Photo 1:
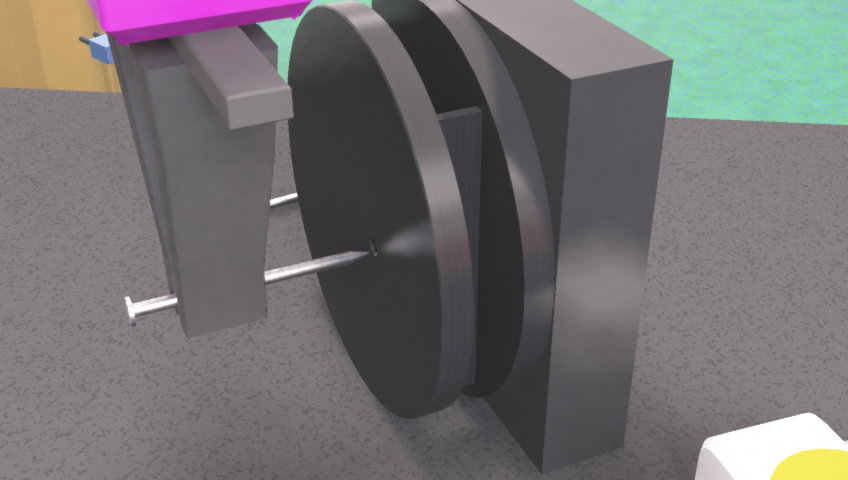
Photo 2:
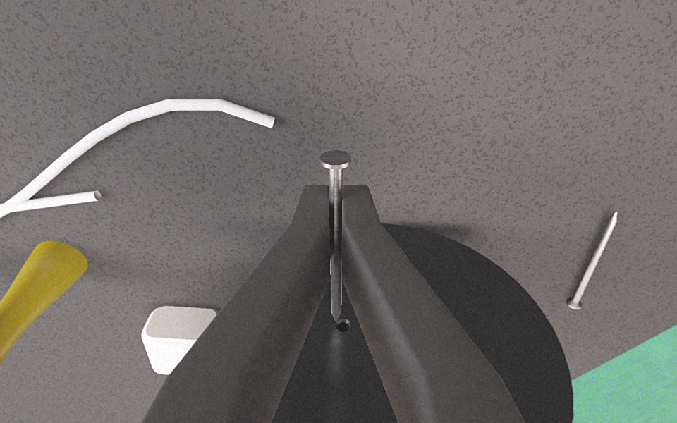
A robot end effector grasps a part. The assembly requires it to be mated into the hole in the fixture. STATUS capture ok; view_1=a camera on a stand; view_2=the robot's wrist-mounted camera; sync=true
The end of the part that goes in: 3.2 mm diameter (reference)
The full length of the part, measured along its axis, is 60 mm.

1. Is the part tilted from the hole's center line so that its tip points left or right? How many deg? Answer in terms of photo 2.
0°
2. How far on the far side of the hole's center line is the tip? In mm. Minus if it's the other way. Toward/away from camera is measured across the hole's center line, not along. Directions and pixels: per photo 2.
0.1
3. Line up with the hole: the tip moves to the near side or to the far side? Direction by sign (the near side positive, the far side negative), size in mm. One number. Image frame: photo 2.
0.1
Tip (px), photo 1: [368, 252]
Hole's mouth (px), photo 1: [373, 246]
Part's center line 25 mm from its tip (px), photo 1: [272, 276]
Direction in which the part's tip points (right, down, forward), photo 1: [0.91, -0.22, 0.34]
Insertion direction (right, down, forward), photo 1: [0.91, -0.22, 0.34]
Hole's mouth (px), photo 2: [343, 325]
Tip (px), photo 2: [336, 321]
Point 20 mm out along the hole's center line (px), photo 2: [343, 283]
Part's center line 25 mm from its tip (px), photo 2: [336, 266]
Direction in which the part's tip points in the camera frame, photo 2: [0.00, 0.80, 0.61]
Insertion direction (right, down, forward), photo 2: [0.00, 0.80, 0.61]
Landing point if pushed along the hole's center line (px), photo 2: [336, 325]
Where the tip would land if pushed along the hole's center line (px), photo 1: [376, 251]
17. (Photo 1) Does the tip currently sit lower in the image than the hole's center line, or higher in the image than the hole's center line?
Lower
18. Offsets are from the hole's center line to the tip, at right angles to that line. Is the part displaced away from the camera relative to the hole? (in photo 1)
No
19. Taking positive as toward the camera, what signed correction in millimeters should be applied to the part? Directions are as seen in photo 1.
-1.8 mm
